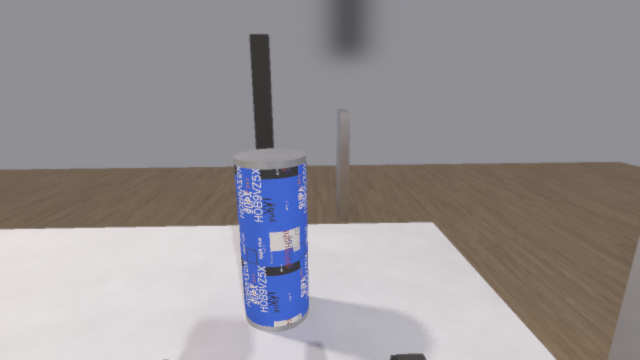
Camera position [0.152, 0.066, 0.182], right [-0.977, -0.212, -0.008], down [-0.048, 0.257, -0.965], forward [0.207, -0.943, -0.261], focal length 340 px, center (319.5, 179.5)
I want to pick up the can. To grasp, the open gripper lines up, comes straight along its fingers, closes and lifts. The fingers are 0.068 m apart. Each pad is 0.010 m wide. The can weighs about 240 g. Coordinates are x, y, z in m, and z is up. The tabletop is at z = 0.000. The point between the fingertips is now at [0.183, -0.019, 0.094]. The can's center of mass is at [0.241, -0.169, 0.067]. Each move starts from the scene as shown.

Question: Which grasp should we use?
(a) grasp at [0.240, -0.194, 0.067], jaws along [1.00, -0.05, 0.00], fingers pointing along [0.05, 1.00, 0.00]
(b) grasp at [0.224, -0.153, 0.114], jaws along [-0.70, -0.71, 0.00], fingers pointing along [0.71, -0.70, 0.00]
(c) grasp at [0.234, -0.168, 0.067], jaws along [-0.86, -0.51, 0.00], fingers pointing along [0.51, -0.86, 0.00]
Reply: (c)

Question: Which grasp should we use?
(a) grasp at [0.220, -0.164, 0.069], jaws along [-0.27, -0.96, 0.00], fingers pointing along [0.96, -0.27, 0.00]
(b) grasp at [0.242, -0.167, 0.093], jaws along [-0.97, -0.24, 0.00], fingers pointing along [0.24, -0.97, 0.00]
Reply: (b)

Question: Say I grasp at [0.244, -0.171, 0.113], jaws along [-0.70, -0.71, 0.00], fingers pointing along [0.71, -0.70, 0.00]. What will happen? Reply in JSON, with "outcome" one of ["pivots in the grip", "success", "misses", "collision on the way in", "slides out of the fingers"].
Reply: {"outcome": "success"}

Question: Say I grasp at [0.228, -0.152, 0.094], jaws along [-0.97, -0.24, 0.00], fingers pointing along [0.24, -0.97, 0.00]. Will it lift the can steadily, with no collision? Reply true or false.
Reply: false

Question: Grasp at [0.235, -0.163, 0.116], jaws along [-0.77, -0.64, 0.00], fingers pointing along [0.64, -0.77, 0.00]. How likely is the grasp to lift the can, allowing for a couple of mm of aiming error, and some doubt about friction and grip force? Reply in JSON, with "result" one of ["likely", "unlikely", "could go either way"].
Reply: {"result": "could go either way"}
